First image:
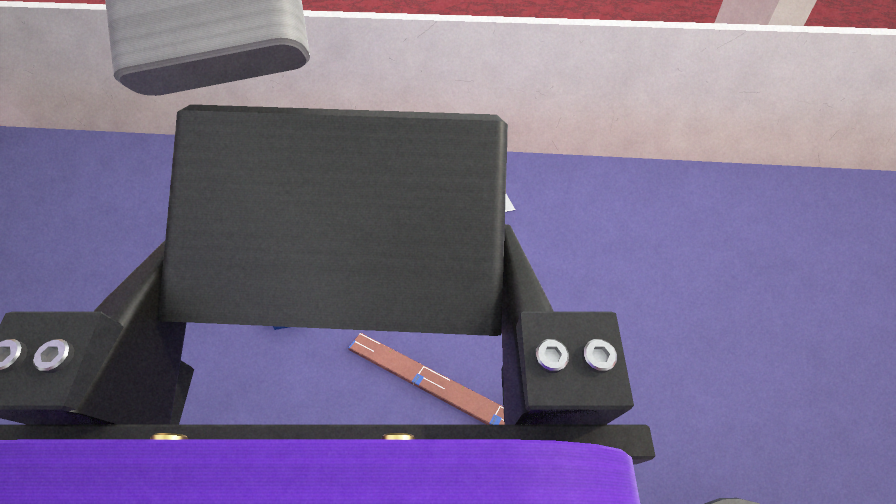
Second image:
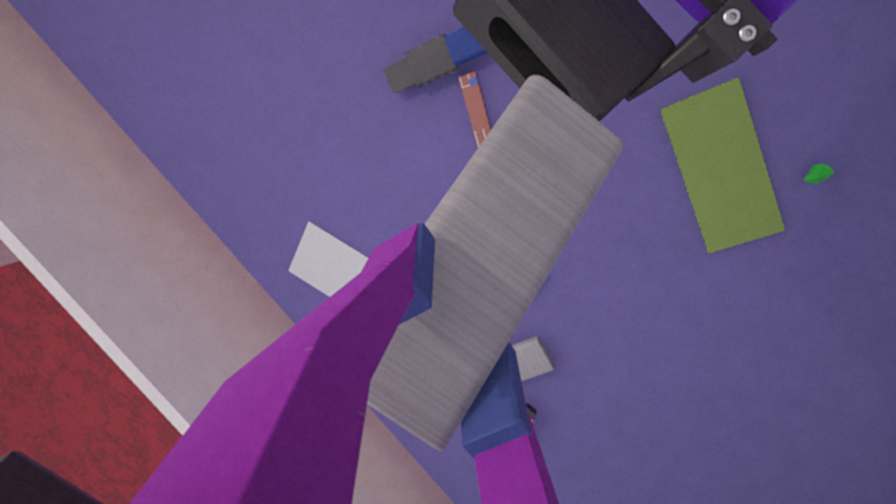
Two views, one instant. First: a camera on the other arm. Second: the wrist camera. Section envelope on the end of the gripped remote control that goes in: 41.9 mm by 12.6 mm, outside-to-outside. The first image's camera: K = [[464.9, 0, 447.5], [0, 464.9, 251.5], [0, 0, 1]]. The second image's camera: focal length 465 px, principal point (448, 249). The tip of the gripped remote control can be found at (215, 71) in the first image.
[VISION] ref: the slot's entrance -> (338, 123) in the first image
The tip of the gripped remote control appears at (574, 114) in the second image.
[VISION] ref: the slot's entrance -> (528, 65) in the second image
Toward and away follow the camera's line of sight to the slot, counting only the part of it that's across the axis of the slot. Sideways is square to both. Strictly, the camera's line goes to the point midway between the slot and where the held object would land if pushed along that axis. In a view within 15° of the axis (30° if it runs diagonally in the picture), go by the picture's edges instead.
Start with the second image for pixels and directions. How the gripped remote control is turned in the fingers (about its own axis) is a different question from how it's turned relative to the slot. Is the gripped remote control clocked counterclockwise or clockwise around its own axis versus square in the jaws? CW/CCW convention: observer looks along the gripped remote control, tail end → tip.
Counterclockwise
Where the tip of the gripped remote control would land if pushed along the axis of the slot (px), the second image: (587, 103)
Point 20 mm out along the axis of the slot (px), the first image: (343, 44)

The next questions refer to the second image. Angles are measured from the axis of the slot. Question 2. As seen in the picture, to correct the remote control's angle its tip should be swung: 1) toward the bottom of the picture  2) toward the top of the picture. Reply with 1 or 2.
1

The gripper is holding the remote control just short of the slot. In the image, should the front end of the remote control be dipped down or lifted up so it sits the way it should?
down
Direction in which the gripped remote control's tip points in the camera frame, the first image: [0.17, 0.98, -0.10]
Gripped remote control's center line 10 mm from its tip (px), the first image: (209, 29)
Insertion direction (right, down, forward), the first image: [-0.04, 1.00, -0.08]
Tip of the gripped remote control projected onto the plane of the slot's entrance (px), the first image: (212, 103)
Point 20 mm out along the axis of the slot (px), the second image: (493, 94)
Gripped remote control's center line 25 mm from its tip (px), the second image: (540, 167)
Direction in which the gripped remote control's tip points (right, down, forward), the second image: [0.54, -0.80, 0.27]

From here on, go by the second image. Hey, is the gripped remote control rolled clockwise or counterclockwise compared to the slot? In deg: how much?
Clockwise, 1°

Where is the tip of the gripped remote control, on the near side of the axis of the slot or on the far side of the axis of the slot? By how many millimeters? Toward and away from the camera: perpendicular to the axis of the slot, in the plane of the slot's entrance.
Near side, 12 mm

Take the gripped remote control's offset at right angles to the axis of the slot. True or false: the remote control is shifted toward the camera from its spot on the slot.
True

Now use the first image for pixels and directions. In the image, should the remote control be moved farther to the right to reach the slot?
Yes

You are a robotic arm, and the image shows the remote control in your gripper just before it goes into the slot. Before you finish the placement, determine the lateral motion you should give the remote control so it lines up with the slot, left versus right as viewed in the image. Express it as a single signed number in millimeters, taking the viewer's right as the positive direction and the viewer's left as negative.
+27 mm
